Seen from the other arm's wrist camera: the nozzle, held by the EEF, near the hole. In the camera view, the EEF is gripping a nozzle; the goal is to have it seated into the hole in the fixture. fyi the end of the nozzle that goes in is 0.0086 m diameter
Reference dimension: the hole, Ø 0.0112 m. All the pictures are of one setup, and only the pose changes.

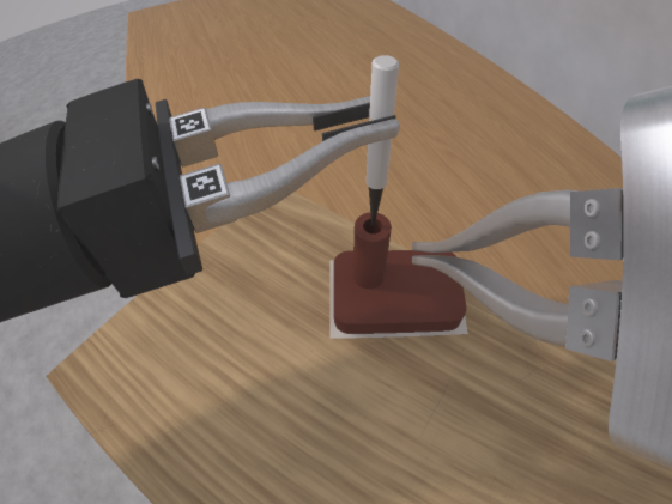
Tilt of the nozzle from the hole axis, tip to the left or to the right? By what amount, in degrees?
0°
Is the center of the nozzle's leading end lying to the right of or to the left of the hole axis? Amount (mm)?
0.0 mm
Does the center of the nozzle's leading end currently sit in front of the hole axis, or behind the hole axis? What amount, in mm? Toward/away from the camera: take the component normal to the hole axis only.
0.0 mm
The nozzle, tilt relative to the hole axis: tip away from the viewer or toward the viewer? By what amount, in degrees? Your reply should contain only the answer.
0°
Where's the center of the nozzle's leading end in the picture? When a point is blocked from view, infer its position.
[373, 225]

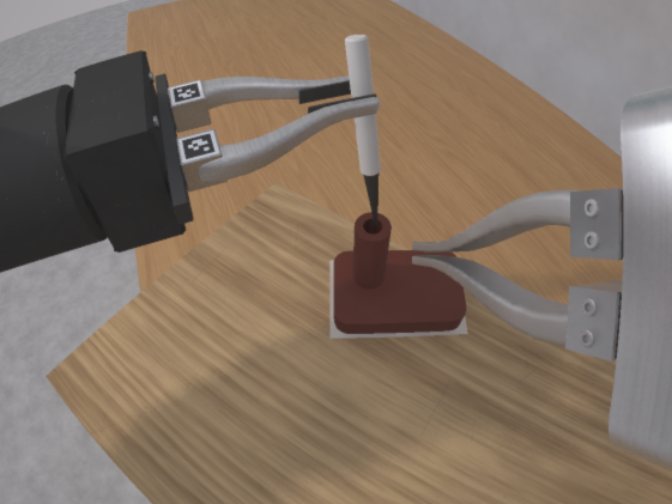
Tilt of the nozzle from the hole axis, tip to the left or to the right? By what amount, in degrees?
right, 9°
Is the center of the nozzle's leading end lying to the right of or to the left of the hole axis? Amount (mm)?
right, 1.9 mm
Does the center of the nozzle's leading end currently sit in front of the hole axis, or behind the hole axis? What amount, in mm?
behind, 0.3 mm
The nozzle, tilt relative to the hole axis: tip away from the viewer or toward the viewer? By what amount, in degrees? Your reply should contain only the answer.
toward, 16°
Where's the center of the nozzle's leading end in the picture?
[376, 225]
